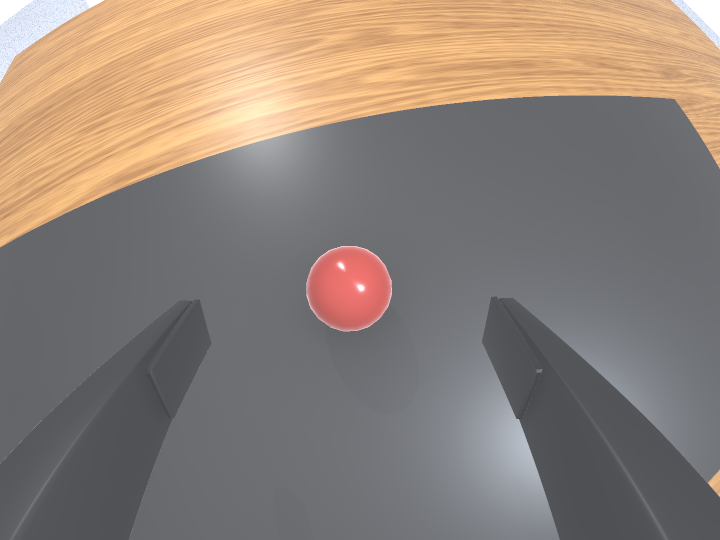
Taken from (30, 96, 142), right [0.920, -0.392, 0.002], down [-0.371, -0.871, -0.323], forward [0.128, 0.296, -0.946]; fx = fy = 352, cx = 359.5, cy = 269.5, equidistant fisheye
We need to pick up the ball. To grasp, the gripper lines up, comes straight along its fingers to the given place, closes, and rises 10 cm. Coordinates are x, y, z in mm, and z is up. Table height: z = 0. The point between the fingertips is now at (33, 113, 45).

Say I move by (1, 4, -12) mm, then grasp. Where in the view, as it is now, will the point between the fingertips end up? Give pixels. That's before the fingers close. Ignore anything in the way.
(345, 317)

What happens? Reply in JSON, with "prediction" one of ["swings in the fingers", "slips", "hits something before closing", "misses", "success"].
{"prediction": "misses"}
